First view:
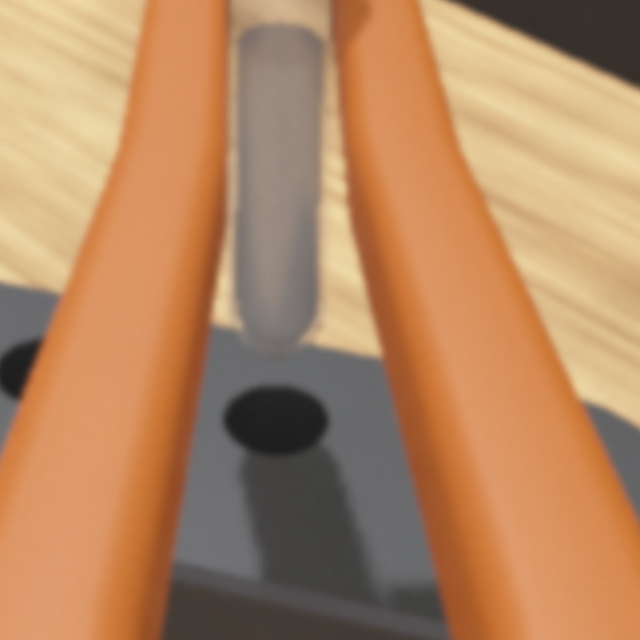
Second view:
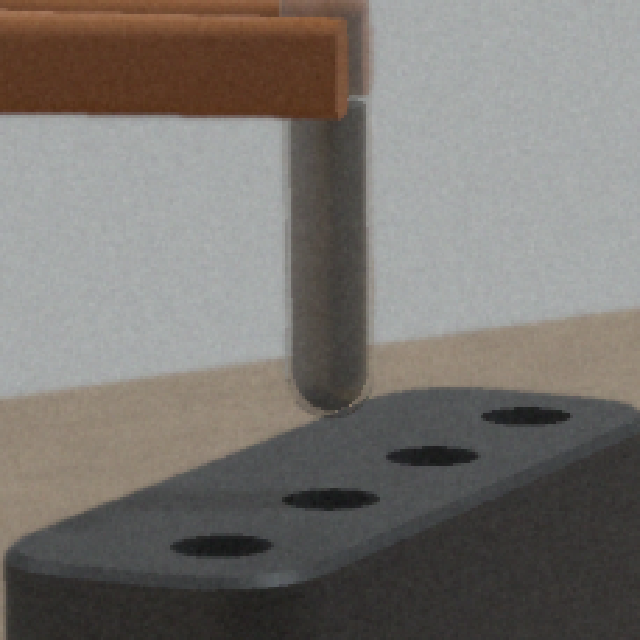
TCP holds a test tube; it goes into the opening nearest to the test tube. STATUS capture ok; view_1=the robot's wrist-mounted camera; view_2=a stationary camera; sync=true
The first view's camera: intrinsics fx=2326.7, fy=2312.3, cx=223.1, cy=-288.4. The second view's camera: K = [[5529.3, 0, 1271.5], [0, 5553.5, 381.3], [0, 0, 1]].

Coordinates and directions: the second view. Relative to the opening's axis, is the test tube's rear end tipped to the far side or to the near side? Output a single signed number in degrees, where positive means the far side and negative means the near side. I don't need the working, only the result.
0.0
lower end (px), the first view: (276, 345)
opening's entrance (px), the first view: (275, 419)
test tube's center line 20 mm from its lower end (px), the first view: (278, 156)
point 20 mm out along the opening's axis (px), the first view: (278, 236)
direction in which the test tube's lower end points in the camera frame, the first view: [0.00, 0.92, 0.39]
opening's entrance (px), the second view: (331, 499)
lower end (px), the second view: (330, 417)
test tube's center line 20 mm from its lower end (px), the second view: (328, 216)
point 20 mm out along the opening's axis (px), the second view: (329, 299)
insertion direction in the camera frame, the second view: [-0.02, 0.98, 0.19]
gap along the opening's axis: 8.2 mm
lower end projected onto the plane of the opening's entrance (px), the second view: (331, 499)
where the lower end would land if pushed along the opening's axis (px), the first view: (275, 419)
